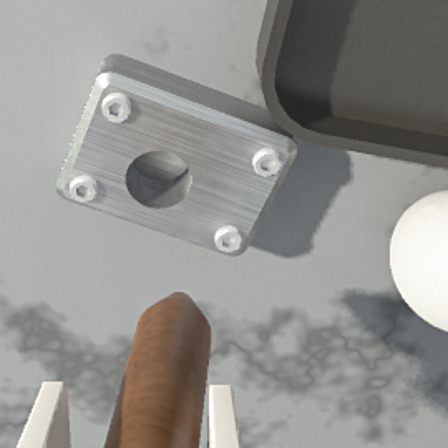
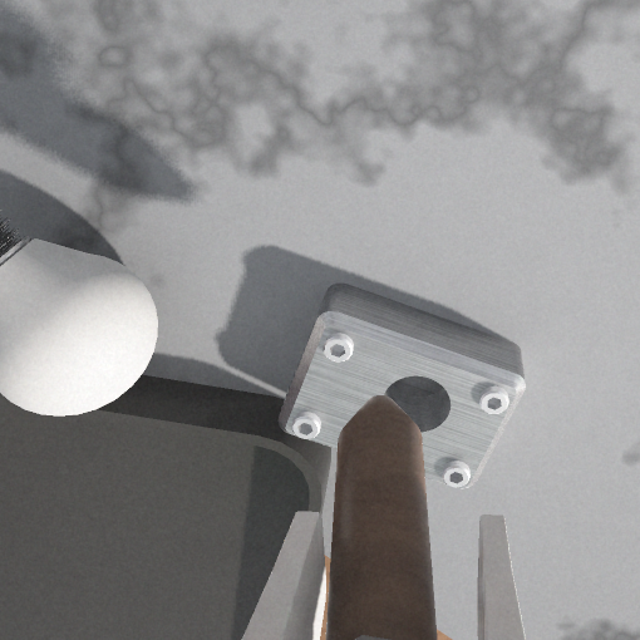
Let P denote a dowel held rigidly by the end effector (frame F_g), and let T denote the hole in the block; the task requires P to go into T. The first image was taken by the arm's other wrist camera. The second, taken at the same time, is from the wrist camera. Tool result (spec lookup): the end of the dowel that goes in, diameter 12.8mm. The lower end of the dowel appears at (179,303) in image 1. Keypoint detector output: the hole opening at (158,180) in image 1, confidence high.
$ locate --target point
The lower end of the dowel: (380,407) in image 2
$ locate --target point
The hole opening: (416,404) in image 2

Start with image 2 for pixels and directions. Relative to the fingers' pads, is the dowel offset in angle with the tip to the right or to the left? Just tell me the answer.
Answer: Left
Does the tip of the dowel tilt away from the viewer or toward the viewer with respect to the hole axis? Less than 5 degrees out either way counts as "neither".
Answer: neither
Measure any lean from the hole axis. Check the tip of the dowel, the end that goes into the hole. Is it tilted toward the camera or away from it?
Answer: Toward the camera
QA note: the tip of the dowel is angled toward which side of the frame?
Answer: Left
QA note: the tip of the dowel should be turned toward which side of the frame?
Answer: Right
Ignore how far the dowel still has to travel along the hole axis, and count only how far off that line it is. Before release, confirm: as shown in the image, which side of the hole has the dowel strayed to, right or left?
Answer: Left
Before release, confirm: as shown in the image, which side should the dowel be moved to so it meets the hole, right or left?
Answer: Right
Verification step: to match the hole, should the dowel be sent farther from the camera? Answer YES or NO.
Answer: YES
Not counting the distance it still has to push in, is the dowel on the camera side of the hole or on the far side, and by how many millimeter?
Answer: On the camera side, 13.8 mm.
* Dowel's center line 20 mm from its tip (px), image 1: (163,387)
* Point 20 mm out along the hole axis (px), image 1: (152,240)
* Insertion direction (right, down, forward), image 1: [0.01, -0.36, 0.93]
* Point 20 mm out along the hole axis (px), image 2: (409,483)
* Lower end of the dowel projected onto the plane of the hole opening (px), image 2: (390,340)
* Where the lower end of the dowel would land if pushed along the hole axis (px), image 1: (181,241)
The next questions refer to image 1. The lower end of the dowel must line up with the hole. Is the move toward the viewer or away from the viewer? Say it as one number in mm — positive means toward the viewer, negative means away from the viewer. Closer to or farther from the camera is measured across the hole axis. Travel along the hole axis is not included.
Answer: +14.2
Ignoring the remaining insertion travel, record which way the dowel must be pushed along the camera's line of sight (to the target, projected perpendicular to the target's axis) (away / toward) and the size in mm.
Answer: Toward, 14.2 mm
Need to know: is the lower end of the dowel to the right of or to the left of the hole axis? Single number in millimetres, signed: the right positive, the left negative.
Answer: +5.4
